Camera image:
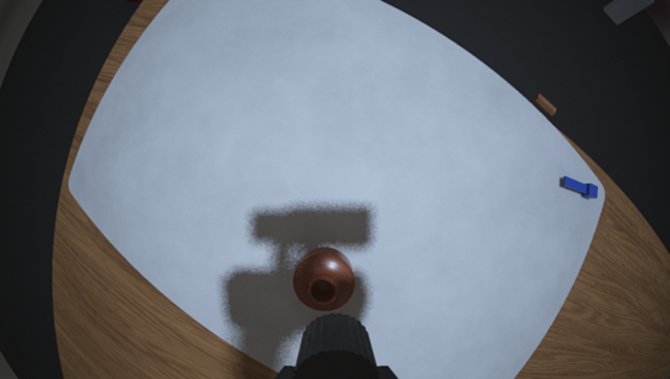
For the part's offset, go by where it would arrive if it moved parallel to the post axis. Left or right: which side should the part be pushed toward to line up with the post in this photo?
left
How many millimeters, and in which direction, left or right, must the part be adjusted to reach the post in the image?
7.7 mm, left
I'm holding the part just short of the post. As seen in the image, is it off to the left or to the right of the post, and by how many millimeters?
To the right, 7.7 mm
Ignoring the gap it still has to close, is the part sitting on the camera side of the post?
Yes
